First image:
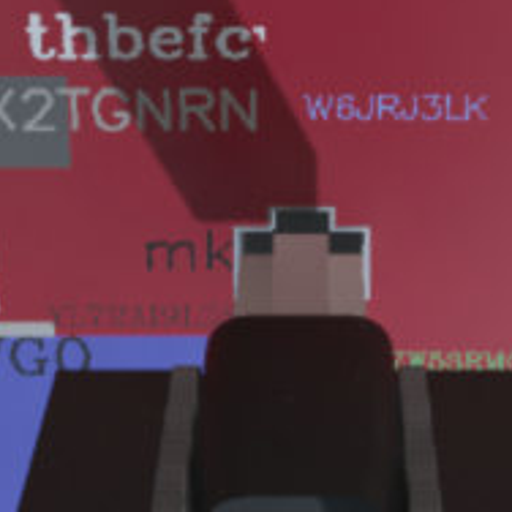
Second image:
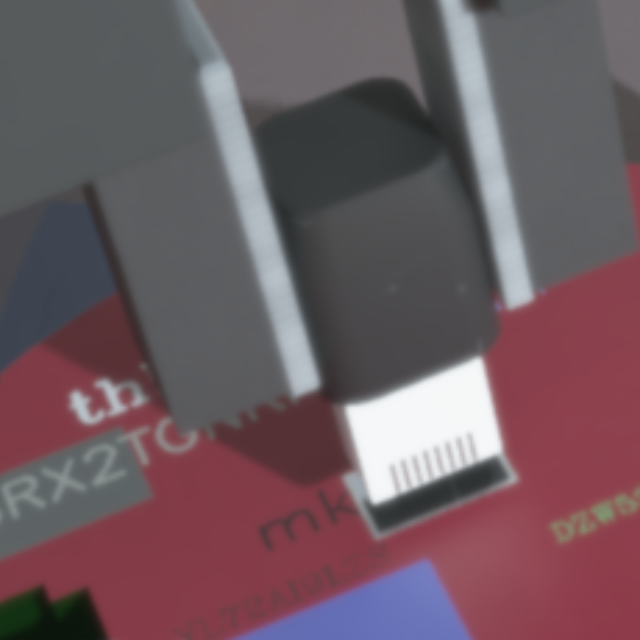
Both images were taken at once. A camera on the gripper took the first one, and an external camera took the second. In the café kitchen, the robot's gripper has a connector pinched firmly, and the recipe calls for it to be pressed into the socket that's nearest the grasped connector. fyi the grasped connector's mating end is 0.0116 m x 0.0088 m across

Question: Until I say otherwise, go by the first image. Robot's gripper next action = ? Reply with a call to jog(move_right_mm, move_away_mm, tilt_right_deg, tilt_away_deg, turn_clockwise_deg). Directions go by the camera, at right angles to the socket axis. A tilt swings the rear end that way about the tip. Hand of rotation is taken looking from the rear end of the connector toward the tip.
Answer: jog(0.0, -0.1, 0, 0, 0)
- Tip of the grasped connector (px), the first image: x=301, y=283
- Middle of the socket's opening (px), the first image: x=301, y=263
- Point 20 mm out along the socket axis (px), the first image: x=299, y=395
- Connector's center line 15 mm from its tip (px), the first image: x=299, y=384
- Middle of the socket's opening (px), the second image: x=430, y=478
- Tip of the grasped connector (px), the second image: x=423, y=453
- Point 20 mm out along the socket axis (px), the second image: x=388, y=314
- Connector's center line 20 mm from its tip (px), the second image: x=381, y=286
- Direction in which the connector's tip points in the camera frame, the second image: [0.17, 0.70, 0.69]
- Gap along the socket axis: 3 mm
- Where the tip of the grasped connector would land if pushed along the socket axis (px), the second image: x=430, y=479
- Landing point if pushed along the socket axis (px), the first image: x=301, y=264
